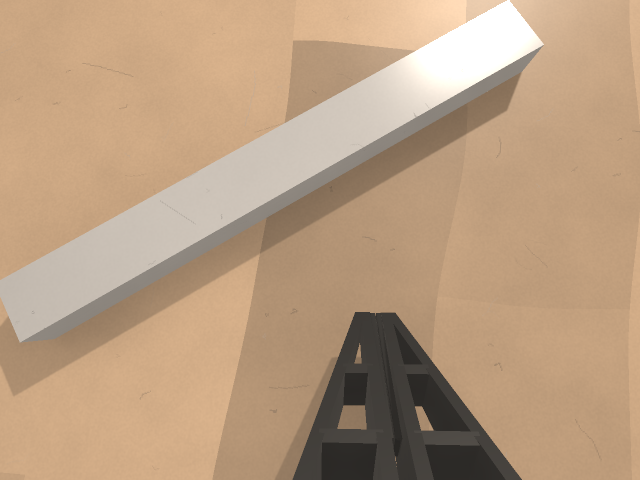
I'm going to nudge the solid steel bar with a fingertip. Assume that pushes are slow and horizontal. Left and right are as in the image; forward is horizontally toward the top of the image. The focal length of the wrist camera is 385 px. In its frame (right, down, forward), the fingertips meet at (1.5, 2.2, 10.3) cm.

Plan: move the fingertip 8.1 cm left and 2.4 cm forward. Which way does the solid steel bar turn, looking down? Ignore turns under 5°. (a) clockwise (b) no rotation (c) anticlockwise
a

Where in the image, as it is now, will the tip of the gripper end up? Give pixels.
(85, 231)

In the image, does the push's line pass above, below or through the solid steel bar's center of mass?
Below it

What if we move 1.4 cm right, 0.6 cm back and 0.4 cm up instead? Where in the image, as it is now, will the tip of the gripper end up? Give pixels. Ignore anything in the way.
(432, 345)
